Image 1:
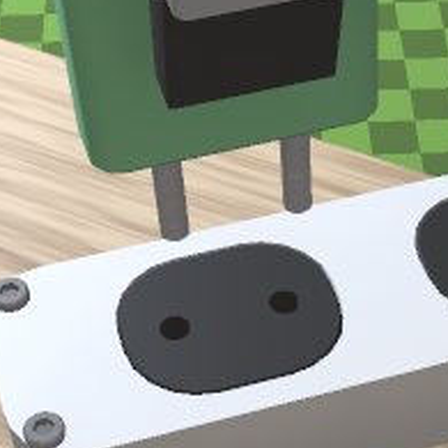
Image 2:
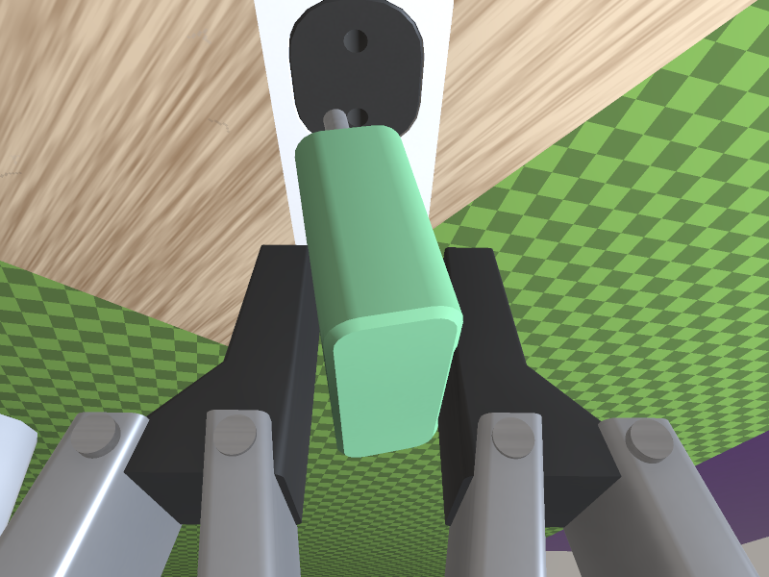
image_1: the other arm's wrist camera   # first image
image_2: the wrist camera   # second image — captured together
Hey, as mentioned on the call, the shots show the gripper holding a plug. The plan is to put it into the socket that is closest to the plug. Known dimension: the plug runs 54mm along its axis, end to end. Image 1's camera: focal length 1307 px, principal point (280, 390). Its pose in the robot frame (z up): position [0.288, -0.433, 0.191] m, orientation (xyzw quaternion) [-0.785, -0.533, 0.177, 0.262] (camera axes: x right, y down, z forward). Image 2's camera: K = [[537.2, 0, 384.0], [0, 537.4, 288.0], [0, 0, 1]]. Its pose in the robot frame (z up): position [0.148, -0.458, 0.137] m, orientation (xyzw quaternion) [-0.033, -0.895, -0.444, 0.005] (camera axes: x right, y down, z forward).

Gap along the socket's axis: 26.1 mm
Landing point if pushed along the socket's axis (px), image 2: (338, 84)
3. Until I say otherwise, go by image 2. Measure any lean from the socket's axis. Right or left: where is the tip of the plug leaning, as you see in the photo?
left
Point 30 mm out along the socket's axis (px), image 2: (357, 168)
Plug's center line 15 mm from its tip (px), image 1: (229, 135)
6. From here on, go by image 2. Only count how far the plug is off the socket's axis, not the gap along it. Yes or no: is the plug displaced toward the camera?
No
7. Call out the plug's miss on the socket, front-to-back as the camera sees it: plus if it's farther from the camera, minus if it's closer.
+0.9 mm
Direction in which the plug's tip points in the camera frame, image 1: [0.05, 0.71, 0.70]
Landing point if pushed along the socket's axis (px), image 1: (241, 332)
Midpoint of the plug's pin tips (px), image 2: (337, 158)
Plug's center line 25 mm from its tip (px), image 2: (358, 251)
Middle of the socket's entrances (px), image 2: (356, 81)
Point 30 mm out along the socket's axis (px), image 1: (224, 184)
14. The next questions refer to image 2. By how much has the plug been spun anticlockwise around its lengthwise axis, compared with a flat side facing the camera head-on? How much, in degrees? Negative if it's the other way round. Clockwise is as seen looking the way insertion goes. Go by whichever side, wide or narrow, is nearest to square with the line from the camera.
-7
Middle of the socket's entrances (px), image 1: (230, 314)
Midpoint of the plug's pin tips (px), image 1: (237, 220)
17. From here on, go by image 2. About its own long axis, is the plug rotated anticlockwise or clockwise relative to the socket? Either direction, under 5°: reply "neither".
neither
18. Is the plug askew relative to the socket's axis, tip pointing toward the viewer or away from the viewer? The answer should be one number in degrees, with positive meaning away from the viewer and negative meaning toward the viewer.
1
